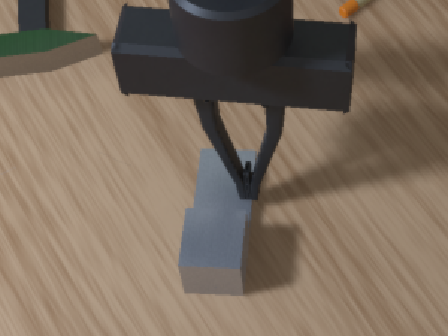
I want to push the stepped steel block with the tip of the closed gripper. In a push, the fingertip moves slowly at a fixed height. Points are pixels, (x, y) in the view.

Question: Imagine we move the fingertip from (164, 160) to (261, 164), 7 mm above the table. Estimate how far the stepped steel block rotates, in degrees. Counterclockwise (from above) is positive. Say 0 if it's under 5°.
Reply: -35

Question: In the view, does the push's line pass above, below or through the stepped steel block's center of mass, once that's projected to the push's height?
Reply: Above it

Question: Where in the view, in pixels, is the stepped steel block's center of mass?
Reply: (217, 234)

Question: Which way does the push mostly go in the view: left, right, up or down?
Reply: right
